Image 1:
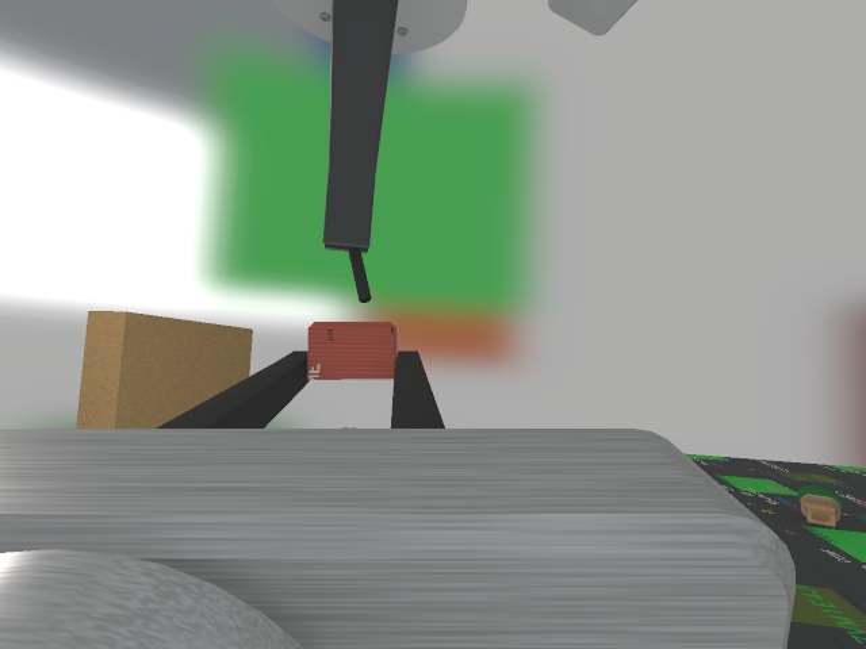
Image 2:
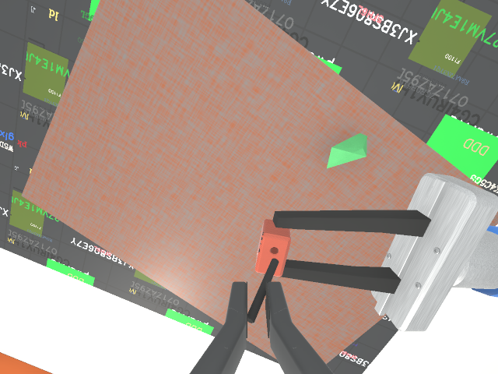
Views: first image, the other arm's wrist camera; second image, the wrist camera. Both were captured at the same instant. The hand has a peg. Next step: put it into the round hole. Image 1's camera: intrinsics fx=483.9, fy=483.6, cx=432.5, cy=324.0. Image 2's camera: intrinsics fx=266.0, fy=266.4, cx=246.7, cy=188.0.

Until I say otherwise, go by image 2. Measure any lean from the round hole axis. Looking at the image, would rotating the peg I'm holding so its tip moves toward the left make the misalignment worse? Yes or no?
No

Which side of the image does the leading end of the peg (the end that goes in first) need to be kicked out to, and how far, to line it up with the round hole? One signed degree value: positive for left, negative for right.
17°

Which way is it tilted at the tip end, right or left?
right

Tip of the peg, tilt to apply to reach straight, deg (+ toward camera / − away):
-11°

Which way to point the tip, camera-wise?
Away from the camera.

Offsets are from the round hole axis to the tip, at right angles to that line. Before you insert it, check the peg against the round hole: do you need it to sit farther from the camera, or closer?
Closer

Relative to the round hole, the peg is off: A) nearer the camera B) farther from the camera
B

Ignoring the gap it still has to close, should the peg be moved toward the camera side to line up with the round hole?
Yes
